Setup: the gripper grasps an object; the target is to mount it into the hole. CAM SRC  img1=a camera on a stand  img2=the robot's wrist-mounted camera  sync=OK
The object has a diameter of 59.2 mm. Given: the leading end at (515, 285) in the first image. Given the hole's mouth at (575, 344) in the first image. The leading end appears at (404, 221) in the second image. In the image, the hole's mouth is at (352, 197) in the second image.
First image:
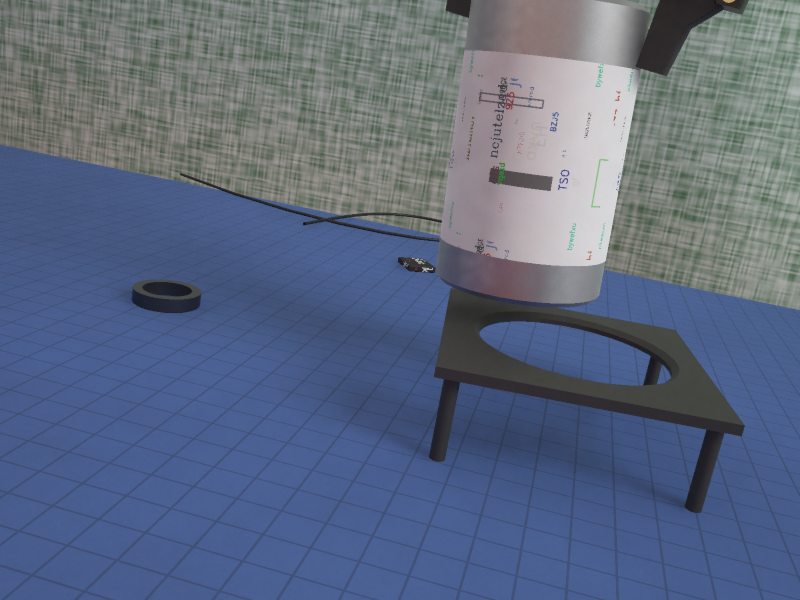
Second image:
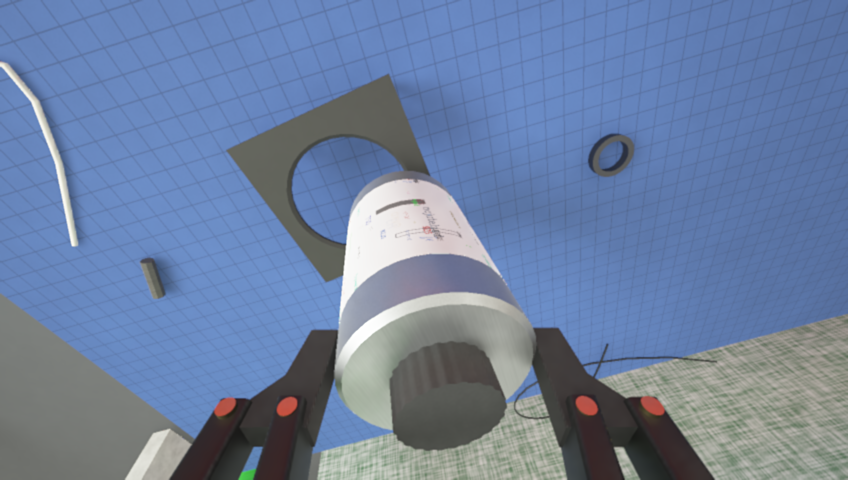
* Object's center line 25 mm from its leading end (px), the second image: (409, 244)
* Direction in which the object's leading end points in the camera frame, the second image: [-0.16, -0.50, 0.85]

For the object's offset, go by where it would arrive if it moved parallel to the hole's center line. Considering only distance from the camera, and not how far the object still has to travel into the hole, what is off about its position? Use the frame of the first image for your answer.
It is too far from the camera
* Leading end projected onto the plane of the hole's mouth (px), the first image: (509, 316)
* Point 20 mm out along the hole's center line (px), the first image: (588, 288)

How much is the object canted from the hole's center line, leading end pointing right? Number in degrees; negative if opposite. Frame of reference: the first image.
3
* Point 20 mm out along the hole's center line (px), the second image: (348, 213)
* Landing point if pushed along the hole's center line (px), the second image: (403, 212)
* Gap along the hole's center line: 11.6 mm

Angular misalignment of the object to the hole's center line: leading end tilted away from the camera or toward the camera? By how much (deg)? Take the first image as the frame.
1 degree toward
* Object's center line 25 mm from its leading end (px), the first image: (526, 217)

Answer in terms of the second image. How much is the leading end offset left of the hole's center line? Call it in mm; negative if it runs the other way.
-29.1
